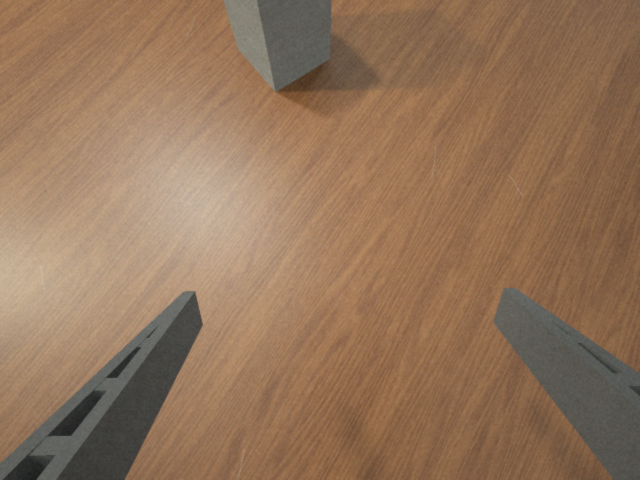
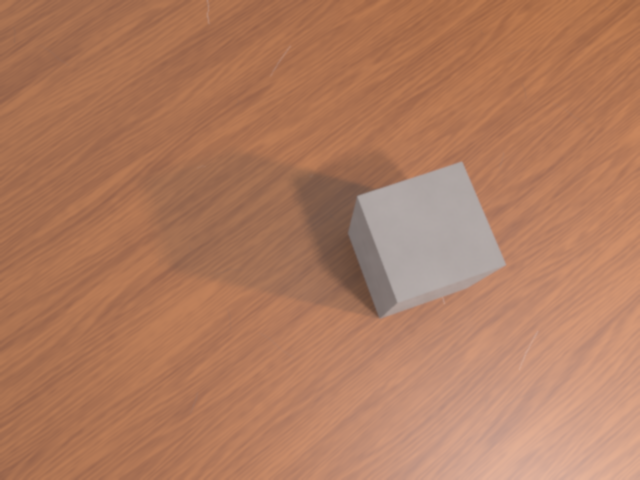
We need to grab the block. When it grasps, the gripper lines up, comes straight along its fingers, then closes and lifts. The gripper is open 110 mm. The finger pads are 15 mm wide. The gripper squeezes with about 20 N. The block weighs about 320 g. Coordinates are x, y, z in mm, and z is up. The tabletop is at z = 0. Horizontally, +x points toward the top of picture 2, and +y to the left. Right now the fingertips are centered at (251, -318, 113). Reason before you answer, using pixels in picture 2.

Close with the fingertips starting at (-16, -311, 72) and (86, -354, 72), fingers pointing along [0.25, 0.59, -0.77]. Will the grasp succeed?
Open fingertips: (470, 269) and (530, 107)
Their height above the table: 72 mm
Way in: a finger hits the block at (489, 270).
Answer: No.
